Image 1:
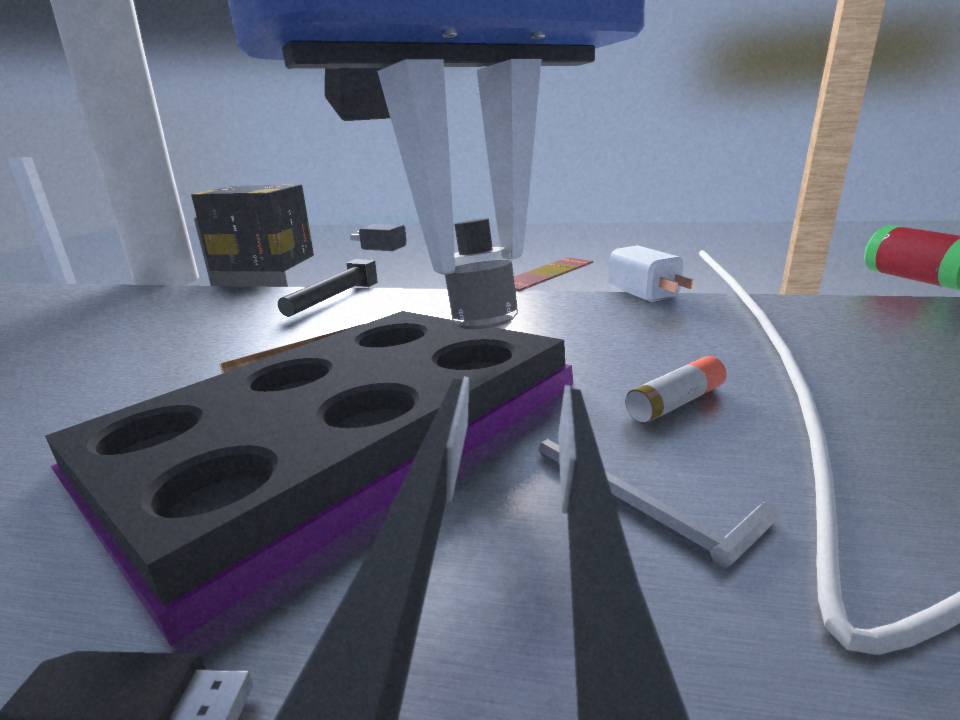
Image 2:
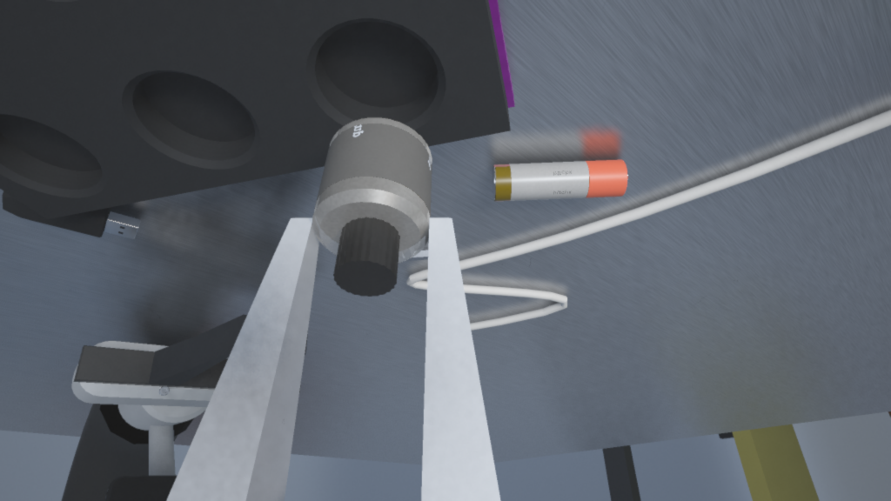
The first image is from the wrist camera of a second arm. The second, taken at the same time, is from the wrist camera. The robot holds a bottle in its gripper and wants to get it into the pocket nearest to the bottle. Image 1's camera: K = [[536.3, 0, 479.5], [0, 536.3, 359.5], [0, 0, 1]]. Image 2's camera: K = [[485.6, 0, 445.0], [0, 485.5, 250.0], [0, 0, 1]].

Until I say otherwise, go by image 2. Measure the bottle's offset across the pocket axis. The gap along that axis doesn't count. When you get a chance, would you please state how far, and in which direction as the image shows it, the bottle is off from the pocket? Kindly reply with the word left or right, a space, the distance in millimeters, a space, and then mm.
right 3.3 mm

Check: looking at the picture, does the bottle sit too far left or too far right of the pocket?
Too far right

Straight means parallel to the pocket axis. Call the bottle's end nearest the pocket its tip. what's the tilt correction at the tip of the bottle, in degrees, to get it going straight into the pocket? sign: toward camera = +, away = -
+4.3°

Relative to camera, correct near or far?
Near

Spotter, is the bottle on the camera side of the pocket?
No

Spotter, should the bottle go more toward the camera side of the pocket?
Yes
